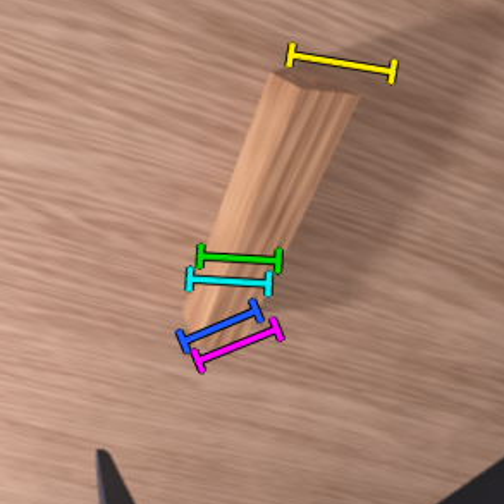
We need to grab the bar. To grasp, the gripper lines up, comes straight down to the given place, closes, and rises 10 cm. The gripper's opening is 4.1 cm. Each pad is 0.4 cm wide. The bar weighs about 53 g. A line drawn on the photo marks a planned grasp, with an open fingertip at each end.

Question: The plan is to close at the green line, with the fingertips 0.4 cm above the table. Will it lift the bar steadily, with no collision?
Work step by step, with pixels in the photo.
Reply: Open fingertips: [200, 256] and [278, 260]
Way in: clear.
The fingers overlap it by 2.6 cm from their tips.
Width at the pads: 2.3 cm
Once gripped, the pads press on it head-on.
Weight: about 53 g
Center of mass: [252, 226], 2.4 cm horizontally from the middle of where it's gripped
The pads can hold that.
Answer: Yes
